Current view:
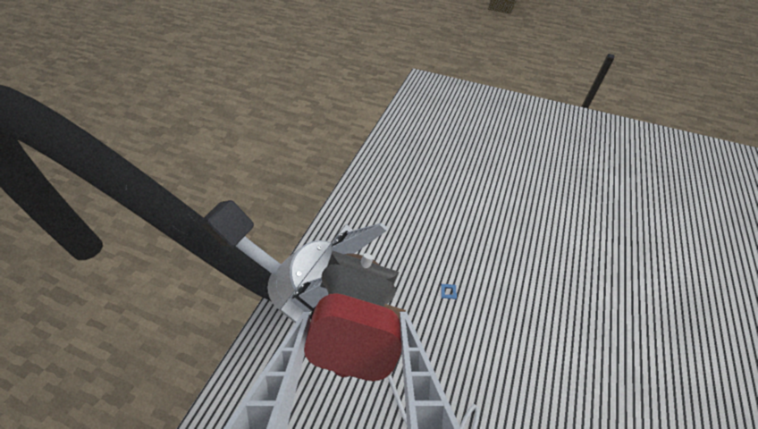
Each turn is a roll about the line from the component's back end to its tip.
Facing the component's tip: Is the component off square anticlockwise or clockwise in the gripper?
anticlockwise
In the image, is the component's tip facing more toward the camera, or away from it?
away
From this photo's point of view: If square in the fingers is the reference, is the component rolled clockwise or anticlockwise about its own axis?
clockwise
